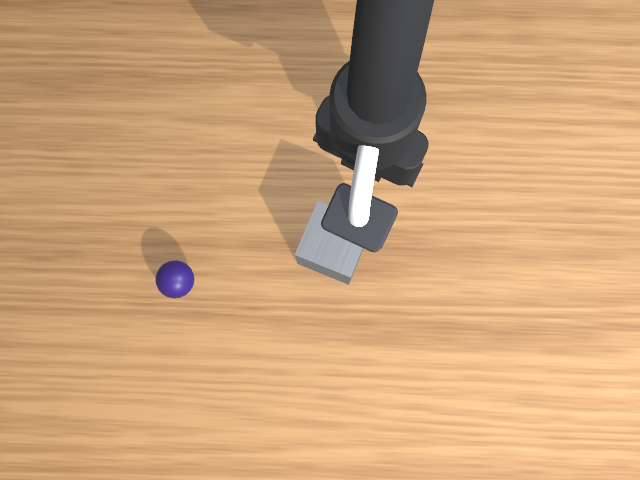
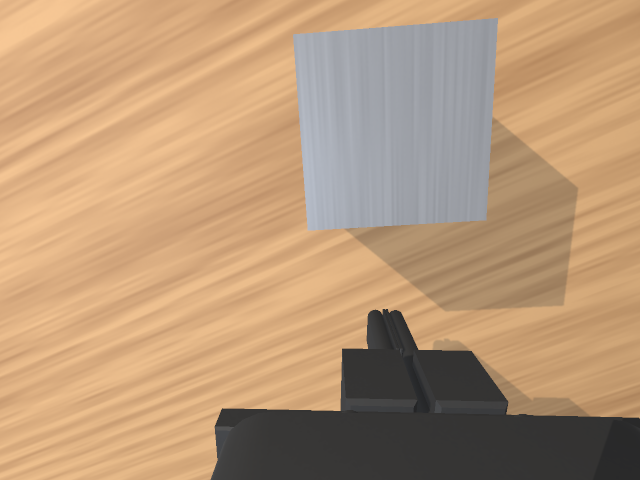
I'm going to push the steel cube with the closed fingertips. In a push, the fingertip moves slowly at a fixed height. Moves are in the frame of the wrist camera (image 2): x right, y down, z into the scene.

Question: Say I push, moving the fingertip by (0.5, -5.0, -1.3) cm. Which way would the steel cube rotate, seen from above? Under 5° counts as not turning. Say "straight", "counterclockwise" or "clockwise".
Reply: counterclockwise
